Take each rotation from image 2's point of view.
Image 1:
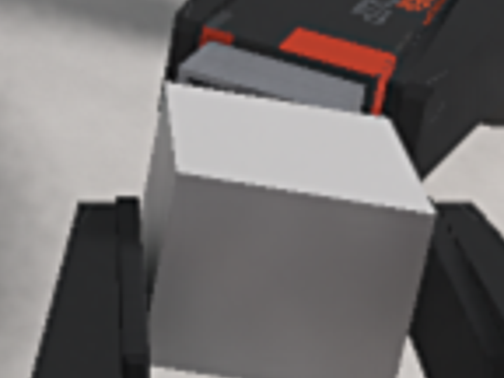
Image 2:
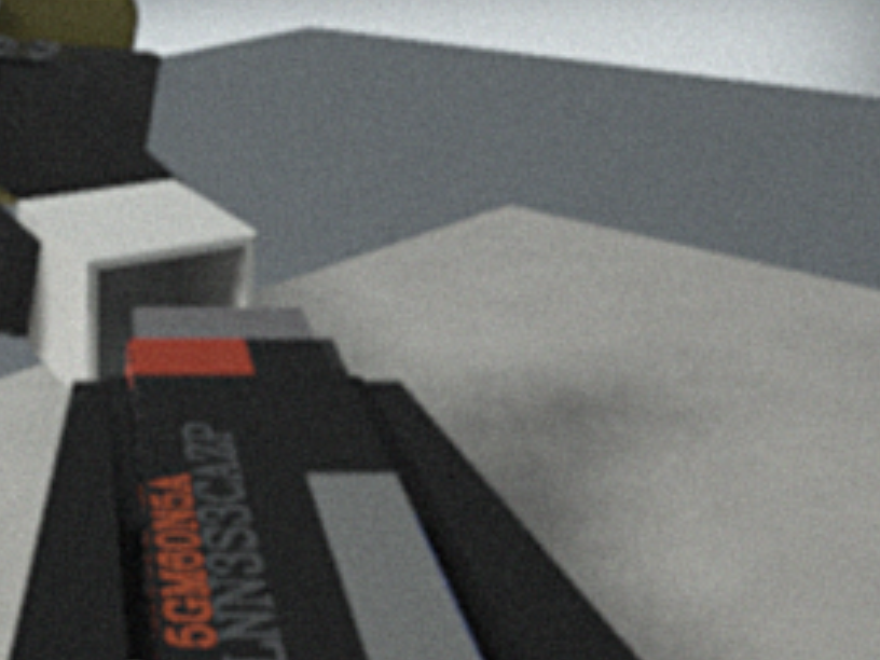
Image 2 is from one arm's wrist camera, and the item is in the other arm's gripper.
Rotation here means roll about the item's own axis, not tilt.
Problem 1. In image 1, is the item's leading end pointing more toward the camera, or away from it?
Away

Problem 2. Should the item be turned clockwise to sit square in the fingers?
Yes

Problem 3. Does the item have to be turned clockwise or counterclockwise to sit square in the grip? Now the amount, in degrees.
10° clockwise
